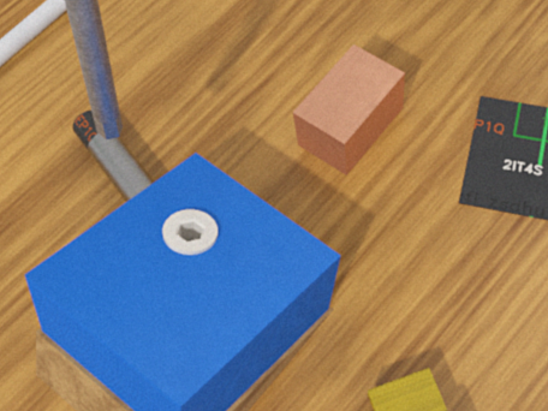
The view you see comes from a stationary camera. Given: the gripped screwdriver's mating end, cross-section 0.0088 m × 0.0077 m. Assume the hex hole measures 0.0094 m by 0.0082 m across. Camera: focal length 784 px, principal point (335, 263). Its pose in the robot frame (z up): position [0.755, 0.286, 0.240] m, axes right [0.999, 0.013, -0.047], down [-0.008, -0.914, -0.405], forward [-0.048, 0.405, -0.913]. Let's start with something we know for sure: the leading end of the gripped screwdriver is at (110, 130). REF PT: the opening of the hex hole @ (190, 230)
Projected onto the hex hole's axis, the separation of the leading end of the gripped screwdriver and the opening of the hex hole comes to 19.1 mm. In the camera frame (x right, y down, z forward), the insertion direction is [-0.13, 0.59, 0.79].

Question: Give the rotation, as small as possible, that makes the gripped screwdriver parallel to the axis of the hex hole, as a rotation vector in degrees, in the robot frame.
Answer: [-10, 0, 2]

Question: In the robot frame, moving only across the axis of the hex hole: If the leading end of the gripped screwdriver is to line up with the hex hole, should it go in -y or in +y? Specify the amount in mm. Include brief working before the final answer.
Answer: Move right ≈ 24.3 mm, along [0.96, 0.17, -0.22]
Move away from the camera ≈ -31.1 mm, along [-0.21, 0.96, -0.18]
y: 24.3 × 0.17 + -31.1 × 0.96 = -25.7 mm
Answer: -y, 25.7 mm

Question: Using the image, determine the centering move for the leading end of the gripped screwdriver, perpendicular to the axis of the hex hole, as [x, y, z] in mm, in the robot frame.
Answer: [30.0, -25.6, 0.5]

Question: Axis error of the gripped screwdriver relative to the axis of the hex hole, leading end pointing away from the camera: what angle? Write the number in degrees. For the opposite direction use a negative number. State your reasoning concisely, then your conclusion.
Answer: If it were straight, the gripped screwdriver would be seen about 46° from end-on
It's seen about 36° from end-on
Its tail end leans 46 - 36 = 10° towards the camera, so its leading end points away from the camera
Answer: 10

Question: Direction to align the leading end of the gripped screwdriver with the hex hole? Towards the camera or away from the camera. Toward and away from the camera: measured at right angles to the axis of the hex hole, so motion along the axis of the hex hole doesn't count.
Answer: Towards

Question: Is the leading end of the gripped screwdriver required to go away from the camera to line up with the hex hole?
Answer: No

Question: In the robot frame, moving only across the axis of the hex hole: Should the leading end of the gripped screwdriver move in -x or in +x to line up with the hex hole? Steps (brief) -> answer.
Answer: Move right ≈ 24.3 mm, along [0.96, 0.17, -0.22]
Move away from the camera ≈ -31.1 mm, along [-0.21, 0.96, -0.18]
x: 24.3 × 0.96 + -31.1 × -0.21 = 29.9 mm
Answer: +x

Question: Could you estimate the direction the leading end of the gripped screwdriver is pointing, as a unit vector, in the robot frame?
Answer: [-0.17, -0.05, -0.98]

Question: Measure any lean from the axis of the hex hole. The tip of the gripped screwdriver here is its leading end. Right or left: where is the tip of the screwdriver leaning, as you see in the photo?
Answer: right

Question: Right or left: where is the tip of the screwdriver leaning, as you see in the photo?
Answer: right

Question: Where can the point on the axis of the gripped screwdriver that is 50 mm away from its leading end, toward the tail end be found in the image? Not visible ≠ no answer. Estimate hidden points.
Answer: (87, 27)

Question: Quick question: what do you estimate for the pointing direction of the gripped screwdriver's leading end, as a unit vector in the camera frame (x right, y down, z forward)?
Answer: [-0.12, 0.44, 0.89]

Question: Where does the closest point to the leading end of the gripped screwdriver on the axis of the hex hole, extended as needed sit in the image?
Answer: (189, 193)

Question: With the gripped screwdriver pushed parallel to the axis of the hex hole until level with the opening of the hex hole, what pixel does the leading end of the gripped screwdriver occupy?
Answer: (115, 168)

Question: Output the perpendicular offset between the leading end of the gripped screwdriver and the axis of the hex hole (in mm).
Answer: 39.5 mm
